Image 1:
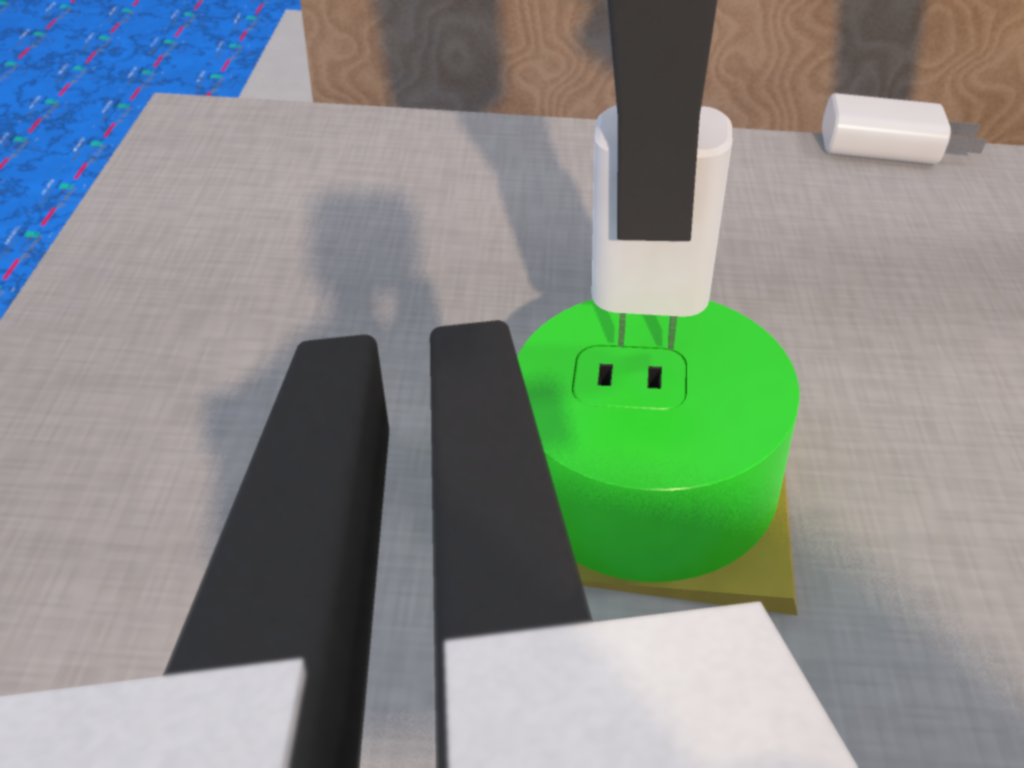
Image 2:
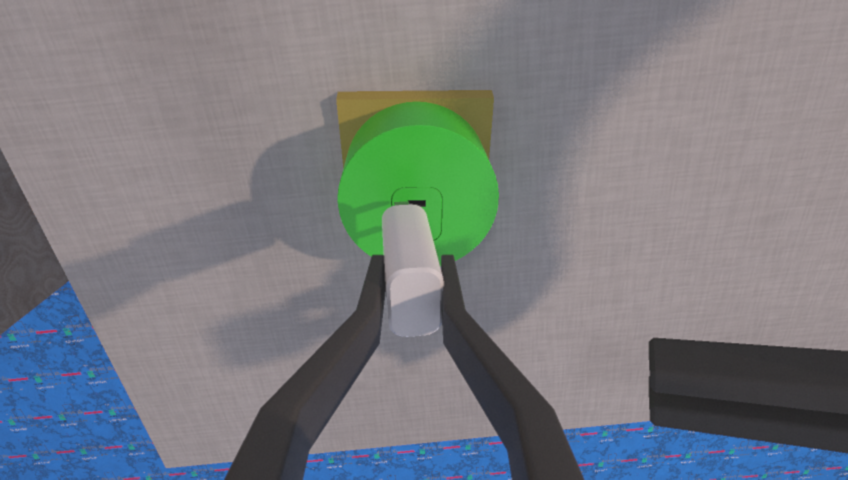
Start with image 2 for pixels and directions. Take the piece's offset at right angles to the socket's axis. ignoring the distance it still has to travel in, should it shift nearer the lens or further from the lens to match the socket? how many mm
further from the lens, 3.7 mm
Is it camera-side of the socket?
Yes.
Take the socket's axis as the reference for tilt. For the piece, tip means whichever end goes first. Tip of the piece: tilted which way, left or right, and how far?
4° to the left
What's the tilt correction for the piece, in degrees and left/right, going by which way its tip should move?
4° right
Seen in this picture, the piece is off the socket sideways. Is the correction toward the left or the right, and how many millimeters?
Toward the right, 7.0 mm
